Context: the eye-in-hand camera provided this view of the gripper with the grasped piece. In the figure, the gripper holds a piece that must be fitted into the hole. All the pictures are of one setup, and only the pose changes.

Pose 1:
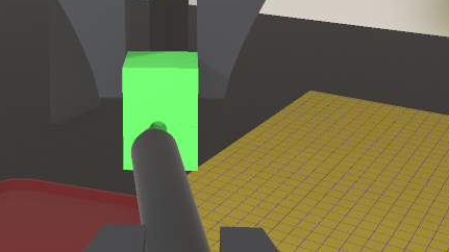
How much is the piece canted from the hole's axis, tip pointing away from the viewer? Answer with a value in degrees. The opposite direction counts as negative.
1
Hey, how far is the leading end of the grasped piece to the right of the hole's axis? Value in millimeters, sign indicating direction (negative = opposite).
-2
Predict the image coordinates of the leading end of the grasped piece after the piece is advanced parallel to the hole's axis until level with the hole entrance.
(153, 118)
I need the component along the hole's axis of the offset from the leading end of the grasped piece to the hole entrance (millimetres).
12 mm

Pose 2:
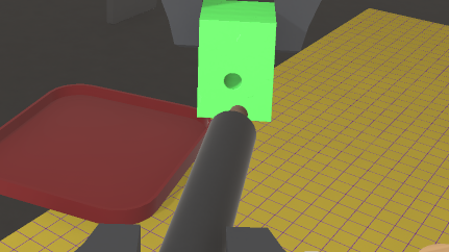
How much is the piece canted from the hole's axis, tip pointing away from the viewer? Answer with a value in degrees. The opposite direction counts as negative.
0
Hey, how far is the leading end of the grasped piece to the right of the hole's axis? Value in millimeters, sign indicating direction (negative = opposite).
2
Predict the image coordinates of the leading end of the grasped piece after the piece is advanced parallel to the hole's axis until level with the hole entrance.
(239, 84)
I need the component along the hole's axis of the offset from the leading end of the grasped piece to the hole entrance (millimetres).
15 mm

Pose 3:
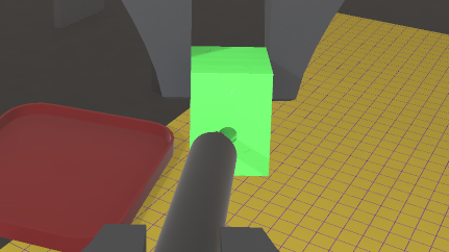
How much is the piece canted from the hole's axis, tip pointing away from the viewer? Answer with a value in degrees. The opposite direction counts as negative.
10
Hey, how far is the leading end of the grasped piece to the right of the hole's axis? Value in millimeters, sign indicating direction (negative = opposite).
-3
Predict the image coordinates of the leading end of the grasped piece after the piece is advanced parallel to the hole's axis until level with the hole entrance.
(216, 135)
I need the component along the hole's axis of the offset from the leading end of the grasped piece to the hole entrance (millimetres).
2 mm

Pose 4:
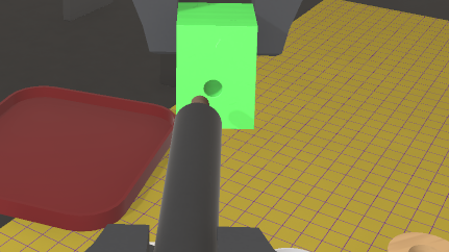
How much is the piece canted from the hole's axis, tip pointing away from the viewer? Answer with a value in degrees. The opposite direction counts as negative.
-1
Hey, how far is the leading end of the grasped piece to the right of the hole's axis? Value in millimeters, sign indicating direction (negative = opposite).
-3
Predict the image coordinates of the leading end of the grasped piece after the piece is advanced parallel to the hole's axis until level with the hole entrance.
(200, 92)
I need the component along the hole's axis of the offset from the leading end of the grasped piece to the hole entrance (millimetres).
5 mm

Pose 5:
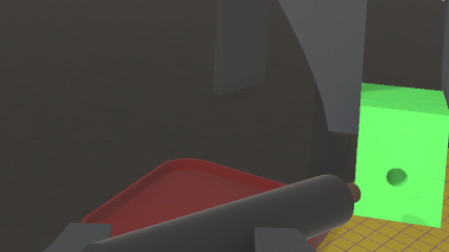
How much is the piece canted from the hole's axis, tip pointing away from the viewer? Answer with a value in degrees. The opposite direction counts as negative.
14
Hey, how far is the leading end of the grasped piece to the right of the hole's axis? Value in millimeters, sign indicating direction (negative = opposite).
-9
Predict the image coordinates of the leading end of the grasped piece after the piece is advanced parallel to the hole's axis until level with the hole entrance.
(353, 174)
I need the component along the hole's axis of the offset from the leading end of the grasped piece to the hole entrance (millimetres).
9 mm

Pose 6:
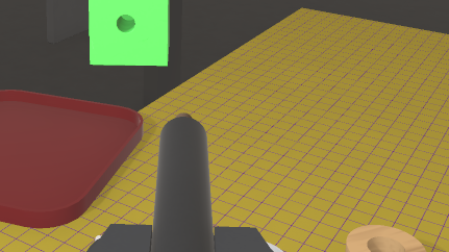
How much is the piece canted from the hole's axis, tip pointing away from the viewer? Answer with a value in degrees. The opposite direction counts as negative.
2
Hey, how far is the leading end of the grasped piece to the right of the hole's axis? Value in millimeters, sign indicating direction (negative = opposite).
16
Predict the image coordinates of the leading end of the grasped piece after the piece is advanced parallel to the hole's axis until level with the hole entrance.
(183, 106)
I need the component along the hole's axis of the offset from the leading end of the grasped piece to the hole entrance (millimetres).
8 mm

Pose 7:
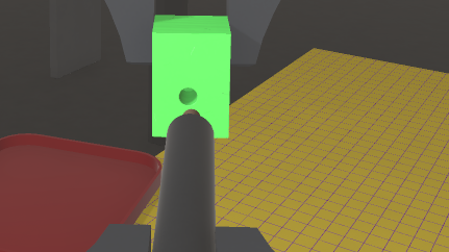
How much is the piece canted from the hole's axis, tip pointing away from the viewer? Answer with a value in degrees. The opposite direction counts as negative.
-2
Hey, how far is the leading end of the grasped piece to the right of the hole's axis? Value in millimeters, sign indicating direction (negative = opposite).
1
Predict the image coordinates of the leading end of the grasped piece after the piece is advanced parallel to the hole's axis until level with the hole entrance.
(191, 104)
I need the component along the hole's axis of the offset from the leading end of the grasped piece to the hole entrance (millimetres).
7 mm

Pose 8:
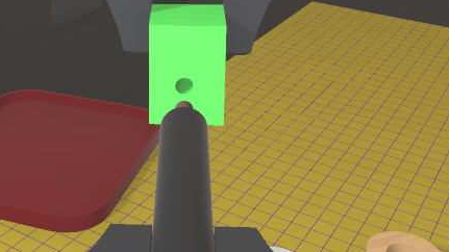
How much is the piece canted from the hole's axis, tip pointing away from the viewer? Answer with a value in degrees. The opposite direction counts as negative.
0
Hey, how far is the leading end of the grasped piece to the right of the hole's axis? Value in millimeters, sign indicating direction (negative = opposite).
0
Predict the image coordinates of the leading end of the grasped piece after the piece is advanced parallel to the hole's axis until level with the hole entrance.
(184, 86)
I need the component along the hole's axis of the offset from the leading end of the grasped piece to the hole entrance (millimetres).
12 mm
